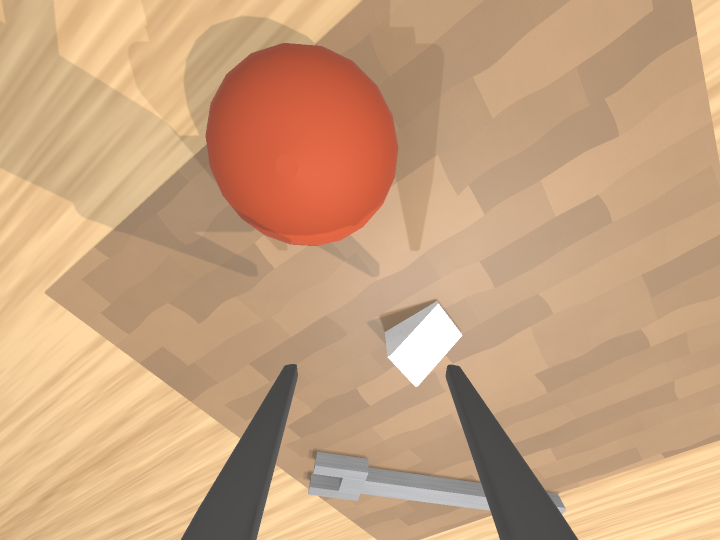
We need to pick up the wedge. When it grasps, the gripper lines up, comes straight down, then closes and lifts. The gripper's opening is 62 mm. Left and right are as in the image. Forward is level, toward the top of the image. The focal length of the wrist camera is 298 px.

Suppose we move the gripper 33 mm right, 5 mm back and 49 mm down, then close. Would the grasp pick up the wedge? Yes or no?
No

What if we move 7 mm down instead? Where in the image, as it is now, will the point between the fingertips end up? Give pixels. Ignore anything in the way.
(371, 358)

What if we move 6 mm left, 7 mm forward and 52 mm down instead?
(357, 292)
